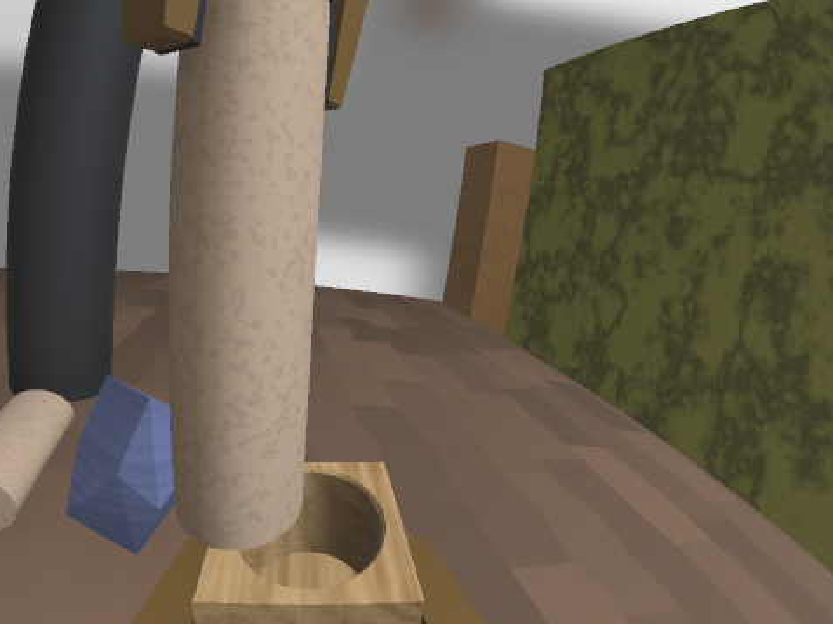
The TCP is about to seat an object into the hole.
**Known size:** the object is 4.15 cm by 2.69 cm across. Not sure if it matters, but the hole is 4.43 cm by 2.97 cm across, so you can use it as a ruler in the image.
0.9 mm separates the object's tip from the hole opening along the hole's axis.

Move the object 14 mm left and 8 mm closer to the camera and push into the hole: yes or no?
No. That move goes the wrong way. Tilt the object's back end 3 degrees left, pivoting on its tip. Shift the object 14 mm right and 8 mm closer to the camera. Then guide it straight in.

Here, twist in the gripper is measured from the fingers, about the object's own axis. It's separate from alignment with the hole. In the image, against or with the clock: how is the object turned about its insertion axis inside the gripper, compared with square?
against the clock

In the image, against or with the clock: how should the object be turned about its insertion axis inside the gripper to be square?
with the clock

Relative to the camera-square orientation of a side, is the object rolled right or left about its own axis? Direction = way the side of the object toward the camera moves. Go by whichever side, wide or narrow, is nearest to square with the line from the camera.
left
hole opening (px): [307, 517]
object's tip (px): [239, 496]
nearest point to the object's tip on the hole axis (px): [307, 513]
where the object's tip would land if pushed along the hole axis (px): [239, 499]
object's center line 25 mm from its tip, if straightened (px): [233, 384]
